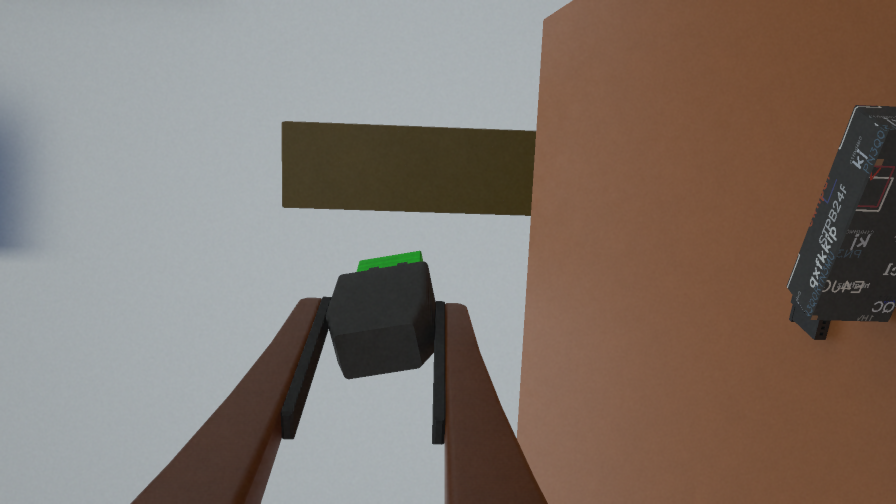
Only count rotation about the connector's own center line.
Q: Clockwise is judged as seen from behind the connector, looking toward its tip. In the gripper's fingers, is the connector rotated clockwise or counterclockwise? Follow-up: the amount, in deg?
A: 13 deg counterclockwise

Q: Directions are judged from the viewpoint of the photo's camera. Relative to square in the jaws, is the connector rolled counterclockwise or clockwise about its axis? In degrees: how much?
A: 13 deg counterclockwise

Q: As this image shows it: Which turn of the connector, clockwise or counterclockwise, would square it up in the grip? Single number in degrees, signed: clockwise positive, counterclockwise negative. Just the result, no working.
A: 13
